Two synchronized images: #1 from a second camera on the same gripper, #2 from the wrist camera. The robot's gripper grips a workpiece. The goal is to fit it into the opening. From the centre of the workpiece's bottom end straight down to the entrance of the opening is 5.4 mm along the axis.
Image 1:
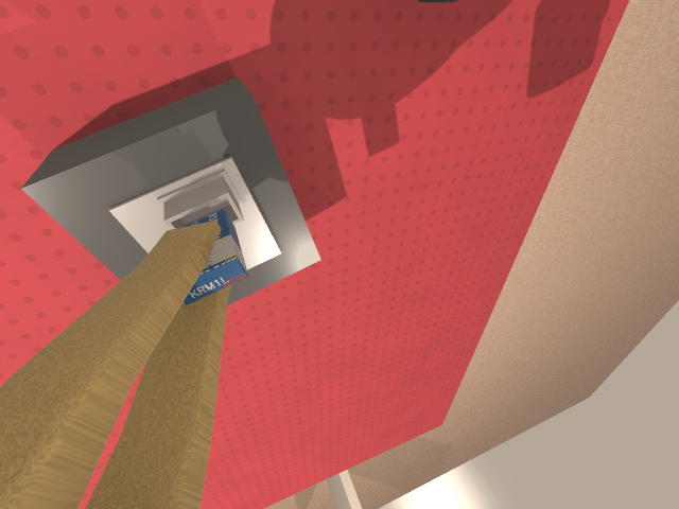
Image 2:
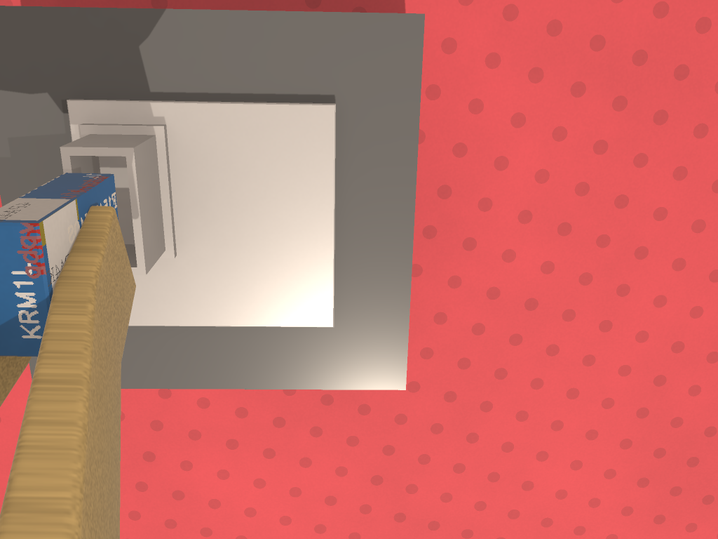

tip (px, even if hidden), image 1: [203, 228]
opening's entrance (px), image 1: [205, 220]
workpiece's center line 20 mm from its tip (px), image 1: [207, 257]
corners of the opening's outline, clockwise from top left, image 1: [170, 222], [226, 197], [238, 218], [186, 242]
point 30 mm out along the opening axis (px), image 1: [213, 263]
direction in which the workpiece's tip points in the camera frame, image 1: [-0.38, -0.56, 0.73]
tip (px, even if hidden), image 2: [96, 227]
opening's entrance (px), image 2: [104, 213]
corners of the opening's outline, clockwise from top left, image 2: [69, 155], [125, 156], [137, 267], [84, 267]
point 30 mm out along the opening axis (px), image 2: [42, 262]
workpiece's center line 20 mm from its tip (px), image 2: [55, 261]
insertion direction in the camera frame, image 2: [-0.02, -0.35, 0.94]
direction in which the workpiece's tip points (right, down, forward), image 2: [-0.01, -0.35, 0.94]
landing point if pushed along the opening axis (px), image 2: [105, 219]
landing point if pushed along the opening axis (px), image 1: [202, 222]
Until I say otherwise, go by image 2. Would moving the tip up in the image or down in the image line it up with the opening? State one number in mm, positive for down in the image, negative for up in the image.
-1
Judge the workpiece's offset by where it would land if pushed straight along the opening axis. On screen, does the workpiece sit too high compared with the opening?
No
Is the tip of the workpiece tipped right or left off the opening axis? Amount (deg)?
0.3 degrees right
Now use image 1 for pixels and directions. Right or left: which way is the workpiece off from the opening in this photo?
It's off to the left.
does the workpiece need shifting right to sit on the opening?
yes
